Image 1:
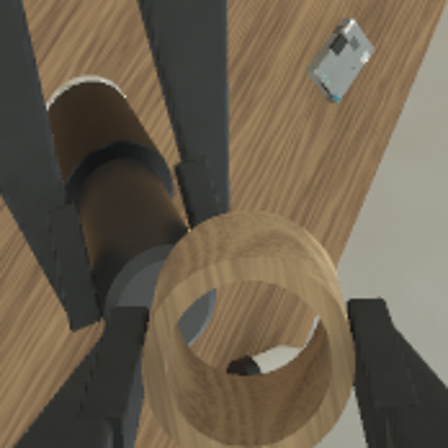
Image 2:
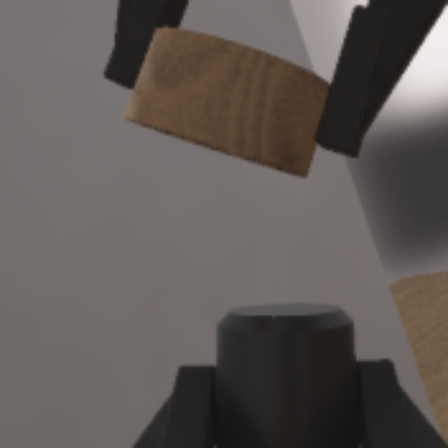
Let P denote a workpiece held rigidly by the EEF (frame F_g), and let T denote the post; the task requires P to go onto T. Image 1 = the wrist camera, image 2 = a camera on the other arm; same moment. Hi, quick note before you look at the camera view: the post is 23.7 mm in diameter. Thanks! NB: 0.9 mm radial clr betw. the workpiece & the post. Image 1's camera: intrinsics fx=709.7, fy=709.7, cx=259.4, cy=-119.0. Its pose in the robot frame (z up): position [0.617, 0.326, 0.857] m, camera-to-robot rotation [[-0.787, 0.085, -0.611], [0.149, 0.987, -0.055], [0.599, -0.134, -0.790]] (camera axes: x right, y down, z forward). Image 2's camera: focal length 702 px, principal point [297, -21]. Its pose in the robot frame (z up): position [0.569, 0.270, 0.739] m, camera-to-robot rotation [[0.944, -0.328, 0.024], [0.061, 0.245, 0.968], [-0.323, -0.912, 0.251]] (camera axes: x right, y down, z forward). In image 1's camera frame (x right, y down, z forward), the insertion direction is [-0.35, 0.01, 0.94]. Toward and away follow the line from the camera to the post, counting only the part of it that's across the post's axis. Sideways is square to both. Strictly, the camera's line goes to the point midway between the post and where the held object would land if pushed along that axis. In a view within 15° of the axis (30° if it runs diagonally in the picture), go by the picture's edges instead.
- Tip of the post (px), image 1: [164, 308]
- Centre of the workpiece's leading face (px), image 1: [247, 302]
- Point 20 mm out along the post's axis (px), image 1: [189, 369]
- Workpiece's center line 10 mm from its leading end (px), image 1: [248, 339]
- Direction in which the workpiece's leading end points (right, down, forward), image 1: [-0.03, 0.00, 1.00]
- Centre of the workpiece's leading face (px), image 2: [214, 149]
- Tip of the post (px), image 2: [285, 309]
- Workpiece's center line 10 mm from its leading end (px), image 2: [233, 92]
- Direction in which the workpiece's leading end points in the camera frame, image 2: [-0.30, 0.91, -0.27]
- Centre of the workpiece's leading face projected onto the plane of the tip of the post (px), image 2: [212, 319]
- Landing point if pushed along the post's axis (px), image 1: [205, 234]
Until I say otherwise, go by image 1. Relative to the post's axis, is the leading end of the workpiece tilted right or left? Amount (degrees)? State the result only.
17.5 degrees right
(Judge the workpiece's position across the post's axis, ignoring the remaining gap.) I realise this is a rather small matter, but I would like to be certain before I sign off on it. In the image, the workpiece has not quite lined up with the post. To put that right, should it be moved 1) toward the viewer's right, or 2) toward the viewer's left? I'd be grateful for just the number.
2
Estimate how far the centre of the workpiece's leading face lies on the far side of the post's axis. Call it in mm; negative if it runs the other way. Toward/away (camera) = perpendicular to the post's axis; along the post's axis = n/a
-8.3
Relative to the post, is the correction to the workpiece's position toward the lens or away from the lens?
Away from the lens
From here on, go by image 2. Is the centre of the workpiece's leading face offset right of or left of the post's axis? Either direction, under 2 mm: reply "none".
Left
